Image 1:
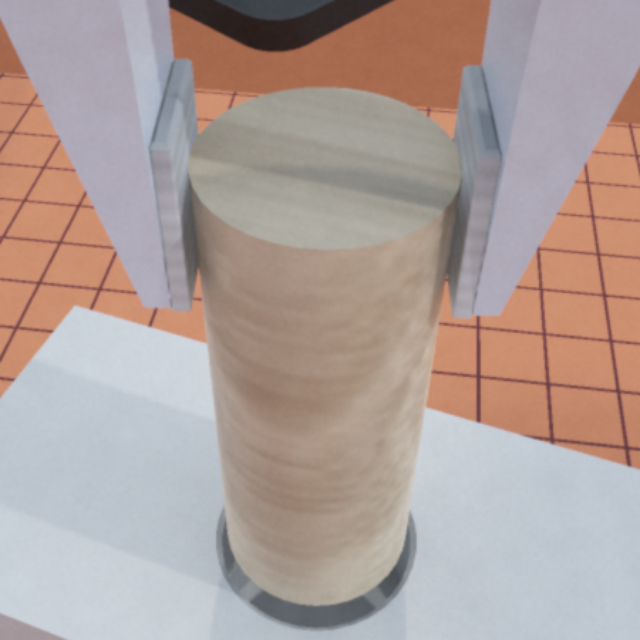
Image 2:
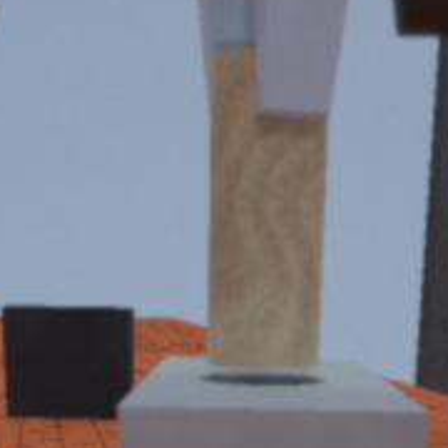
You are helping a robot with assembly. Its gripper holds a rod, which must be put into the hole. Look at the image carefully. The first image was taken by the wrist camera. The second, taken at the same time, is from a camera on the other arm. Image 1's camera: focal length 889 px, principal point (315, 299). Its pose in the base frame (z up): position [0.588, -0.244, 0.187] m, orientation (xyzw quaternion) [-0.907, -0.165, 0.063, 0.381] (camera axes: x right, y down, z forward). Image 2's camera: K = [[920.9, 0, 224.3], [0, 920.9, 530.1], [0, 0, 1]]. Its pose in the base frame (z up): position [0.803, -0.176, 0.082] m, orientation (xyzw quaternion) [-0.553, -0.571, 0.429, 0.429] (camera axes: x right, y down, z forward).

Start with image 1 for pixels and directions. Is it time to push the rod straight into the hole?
Yes. It's lined up and straight, so push it straight in.
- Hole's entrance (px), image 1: (316, 533)
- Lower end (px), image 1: (316, 521)
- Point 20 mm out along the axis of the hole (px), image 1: (318, 462)
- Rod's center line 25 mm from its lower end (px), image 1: (318, 426)
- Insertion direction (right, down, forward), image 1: [-0.01, 0.71, 0.70]
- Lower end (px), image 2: (262, 363)
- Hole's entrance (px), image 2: (262, 378)
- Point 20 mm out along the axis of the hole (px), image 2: (264, 298)
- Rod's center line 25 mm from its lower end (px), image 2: (265, 262)
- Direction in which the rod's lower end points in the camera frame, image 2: [-0.02, 0.96, 0.26]
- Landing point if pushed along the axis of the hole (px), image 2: (262, 378)
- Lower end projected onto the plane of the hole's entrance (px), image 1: (316, 533)
